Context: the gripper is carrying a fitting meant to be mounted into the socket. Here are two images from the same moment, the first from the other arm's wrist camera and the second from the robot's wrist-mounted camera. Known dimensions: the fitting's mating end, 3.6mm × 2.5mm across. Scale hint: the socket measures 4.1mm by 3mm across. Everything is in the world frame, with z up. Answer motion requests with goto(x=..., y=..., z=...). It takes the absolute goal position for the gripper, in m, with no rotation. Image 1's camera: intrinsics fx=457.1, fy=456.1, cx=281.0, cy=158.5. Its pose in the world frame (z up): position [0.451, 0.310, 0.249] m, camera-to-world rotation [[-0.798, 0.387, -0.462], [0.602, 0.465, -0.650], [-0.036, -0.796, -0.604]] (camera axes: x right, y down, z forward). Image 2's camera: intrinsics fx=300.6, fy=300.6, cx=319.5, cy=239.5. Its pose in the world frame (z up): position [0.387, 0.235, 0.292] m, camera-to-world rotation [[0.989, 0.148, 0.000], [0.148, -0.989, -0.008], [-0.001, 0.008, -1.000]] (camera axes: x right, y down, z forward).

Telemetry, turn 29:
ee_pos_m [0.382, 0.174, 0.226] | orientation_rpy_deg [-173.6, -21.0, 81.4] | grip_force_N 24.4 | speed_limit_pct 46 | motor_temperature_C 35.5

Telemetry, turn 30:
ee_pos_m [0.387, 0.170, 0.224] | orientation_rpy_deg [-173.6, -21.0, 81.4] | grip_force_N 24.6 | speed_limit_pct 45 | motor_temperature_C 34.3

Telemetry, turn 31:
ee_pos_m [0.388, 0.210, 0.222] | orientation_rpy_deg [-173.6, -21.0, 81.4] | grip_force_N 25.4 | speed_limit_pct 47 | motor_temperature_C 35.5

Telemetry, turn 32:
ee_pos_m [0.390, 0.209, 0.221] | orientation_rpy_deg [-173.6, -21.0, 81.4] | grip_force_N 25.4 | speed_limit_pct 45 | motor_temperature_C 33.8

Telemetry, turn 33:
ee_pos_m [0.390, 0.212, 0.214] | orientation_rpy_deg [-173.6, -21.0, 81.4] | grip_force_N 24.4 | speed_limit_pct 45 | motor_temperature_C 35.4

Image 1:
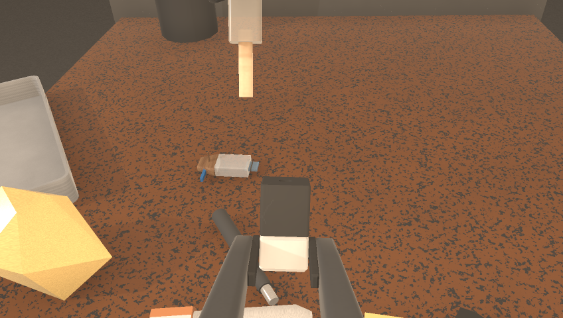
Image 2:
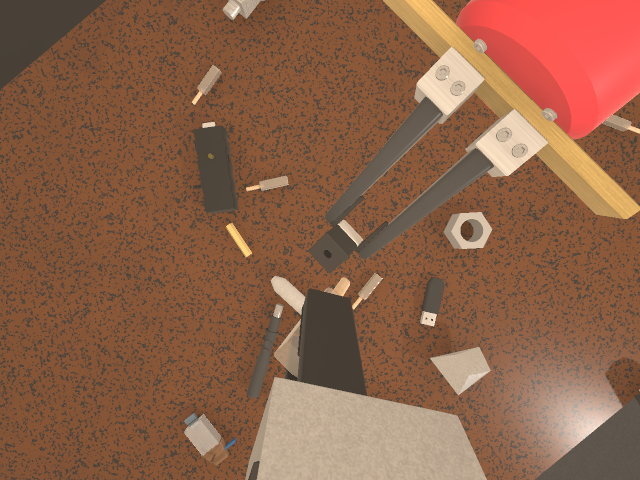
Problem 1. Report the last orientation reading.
[-173.6, -21.0, 81.4]
